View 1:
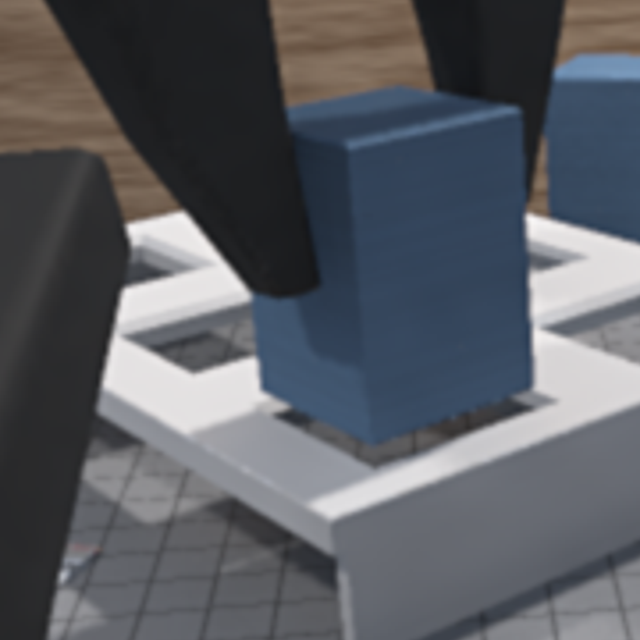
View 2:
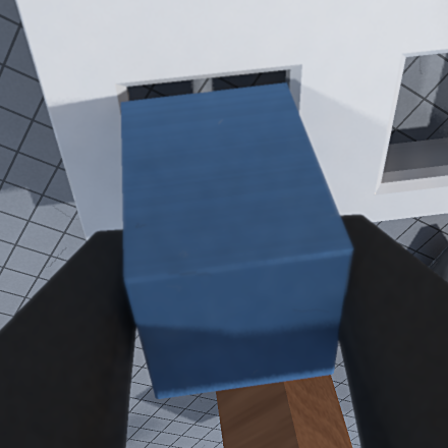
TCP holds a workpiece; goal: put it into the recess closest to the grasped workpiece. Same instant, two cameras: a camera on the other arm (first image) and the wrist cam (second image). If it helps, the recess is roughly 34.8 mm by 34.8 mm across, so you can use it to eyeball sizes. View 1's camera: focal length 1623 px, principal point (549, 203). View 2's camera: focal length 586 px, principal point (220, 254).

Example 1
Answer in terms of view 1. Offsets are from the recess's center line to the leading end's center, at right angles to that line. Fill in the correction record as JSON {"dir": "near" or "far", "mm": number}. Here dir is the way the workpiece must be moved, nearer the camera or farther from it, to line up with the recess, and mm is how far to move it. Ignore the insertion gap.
{"dir": "far", "mm": 0.7}
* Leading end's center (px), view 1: (397, 392)
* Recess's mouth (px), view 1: (404, 403)
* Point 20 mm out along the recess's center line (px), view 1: (396, 293)
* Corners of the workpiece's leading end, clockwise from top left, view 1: (264, 394), (417, 345), (531, 389), (372, 446)
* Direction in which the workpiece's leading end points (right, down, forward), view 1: [0.05, 0.96, 0.26]
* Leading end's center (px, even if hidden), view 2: (209, 158)
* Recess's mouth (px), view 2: (214, 151)
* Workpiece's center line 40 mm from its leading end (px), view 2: (235, 292)
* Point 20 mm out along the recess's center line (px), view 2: (225, 208)
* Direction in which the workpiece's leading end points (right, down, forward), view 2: [-0.13, -0.71, 0.69]
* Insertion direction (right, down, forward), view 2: [-0.13, -0.71, 0.69]
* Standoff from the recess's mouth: 2.4 mm
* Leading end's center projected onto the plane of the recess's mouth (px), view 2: (208, 151)
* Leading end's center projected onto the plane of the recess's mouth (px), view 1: (398, 405)
